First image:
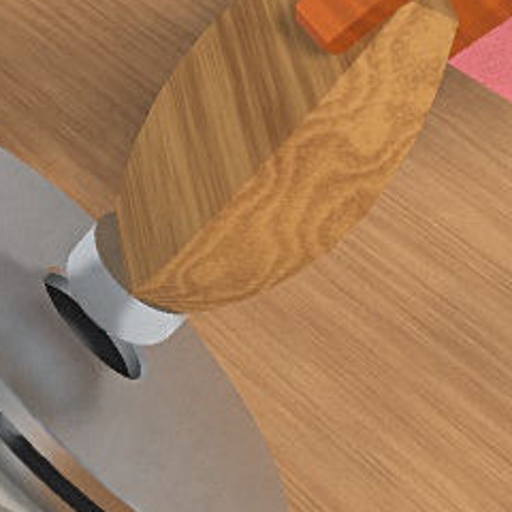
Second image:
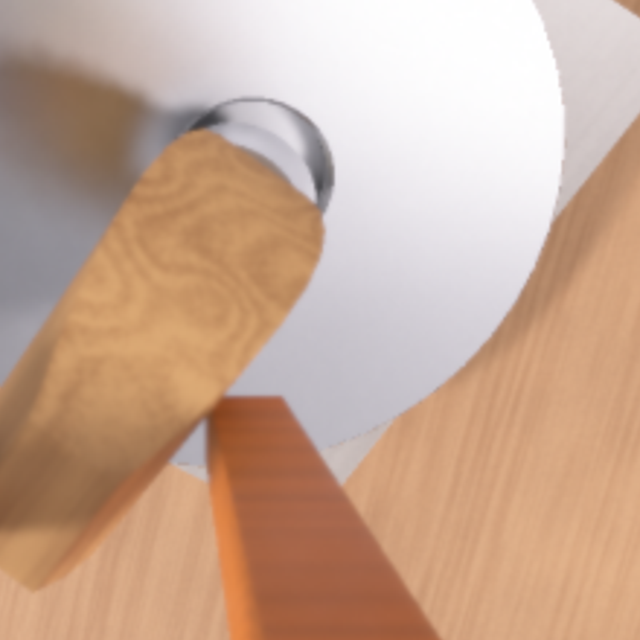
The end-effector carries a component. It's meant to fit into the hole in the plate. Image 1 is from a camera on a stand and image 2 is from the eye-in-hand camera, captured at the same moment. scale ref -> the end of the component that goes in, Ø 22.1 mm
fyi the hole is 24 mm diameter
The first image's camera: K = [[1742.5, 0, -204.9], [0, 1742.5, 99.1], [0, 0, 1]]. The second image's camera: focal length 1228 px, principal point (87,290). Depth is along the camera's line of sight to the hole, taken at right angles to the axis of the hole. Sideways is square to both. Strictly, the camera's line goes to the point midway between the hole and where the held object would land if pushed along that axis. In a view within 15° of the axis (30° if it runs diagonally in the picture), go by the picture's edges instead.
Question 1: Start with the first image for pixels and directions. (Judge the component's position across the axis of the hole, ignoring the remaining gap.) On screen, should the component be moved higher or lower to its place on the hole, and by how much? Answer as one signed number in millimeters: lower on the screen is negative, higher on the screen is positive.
-1 mm

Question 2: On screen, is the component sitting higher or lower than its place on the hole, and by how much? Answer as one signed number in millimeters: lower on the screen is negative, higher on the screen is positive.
+1 mm

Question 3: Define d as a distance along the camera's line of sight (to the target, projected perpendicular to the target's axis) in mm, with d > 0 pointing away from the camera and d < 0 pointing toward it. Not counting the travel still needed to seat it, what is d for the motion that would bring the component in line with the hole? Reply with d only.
2

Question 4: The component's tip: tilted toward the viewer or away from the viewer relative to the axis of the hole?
away

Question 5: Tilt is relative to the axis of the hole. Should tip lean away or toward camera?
toward
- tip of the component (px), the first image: (118,294)
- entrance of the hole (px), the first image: (95,322)
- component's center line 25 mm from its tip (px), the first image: (201,205)
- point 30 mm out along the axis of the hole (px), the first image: (221,212)
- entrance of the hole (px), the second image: (248,181)
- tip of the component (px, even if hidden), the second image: (240,194)
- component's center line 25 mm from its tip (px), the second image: (193,264)
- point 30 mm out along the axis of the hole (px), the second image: (276,258)
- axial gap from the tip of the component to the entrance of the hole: 7 mm
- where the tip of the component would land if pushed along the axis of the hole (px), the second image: (234,178)
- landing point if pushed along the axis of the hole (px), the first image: (89,320)
